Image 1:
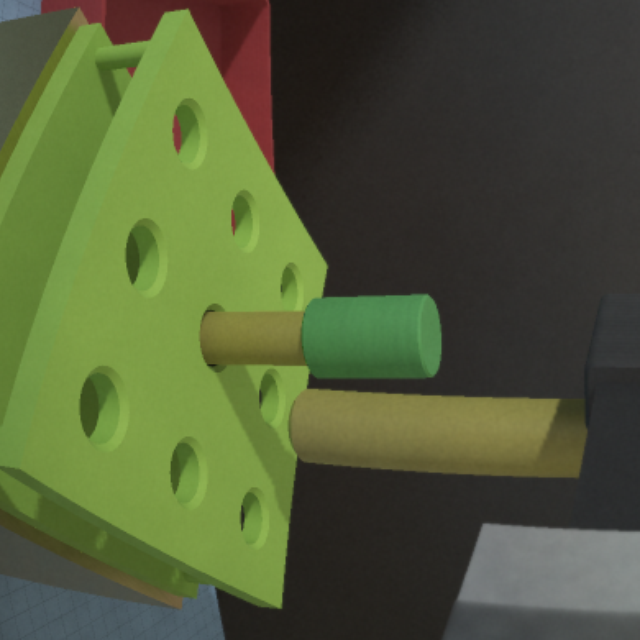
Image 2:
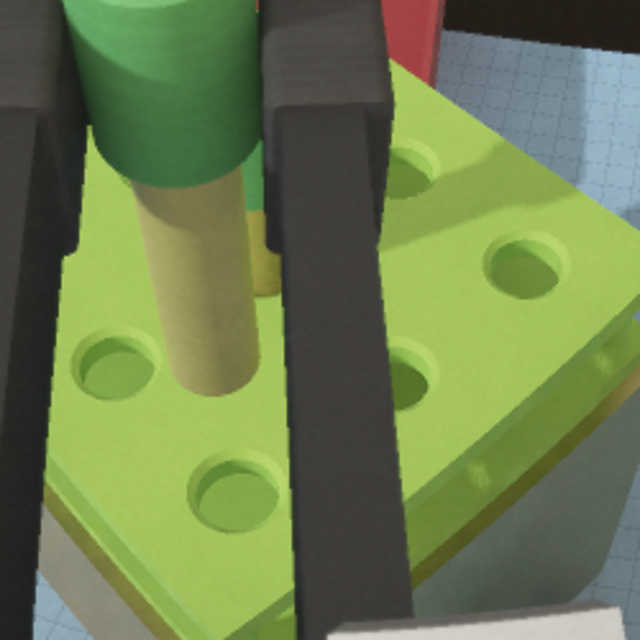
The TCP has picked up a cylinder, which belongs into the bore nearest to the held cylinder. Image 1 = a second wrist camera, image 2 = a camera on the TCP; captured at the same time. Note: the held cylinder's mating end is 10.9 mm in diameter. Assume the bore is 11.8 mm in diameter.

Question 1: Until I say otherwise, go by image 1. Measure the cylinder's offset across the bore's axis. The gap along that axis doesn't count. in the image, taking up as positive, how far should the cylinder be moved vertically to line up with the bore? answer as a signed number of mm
+0.9 mm

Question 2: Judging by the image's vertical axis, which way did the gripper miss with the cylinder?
Down

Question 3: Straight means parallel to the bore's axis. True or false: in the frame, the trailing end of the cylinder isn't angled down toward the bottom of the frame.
False

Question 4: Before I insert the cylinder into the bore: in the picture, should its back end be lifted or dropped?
Lifted

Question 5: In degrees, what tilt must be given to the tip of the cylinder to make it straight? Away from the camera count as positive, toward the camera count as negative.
-3°

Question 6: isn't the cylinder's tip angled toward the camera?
no

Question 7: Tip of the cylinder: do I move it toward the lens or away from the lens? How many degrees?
Toward the lens, 3°
